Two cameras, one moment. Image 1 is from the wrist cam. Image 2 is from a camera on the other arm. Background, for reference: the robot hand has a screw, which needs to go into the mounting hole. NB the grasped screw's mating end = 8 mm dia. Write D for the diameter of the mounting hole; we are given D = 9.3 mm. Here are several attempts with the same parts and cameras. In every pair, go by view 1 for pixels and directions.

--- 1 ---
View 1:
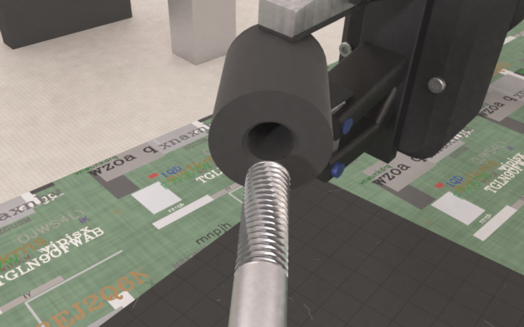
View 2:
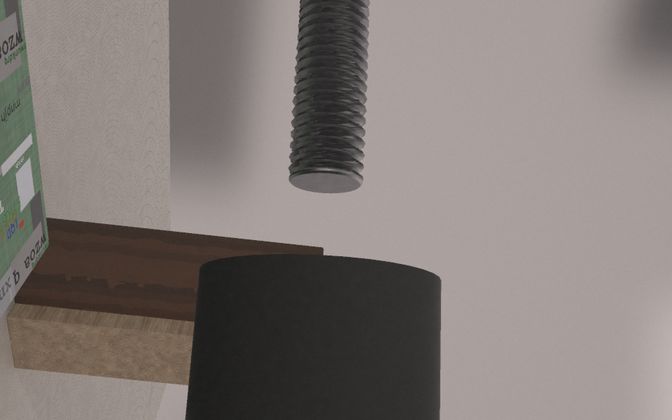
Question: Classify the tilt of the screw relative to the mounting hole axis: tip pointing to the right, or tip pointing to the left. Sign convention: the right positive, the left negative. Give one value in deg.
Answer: 0

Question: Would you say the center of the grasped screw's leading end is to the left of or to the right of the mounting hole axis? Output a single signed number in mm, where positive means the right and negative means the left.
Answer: 0

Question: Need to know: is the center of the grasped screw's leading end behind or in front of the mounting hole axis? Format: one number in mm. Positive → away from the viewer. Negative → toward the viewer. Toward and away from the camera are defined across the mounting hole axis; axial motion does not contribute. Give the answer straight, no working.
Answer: 0
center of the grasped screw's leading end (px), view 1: (268, 177)
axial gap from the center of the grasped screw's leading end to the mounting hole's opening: 10 mm

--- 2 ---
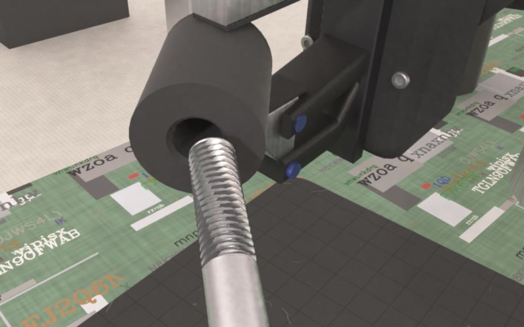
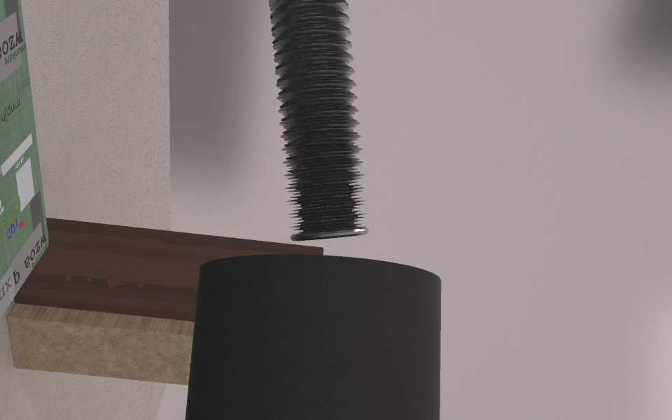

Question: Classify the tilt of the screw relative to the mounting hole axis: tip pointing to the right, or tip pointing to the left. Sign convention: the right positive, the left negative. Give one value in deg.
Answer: -15

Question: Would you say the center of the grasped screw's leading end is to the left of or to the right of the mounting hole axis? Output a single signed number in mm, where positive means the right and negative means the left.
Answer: 3

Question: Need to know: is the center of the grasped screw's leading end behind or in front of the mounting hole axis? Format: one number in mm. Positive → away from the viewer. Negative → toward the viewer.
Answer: -1
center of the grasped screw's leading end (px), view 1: (211, 152)
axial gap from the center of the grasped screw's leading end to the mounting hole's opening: 3 mm
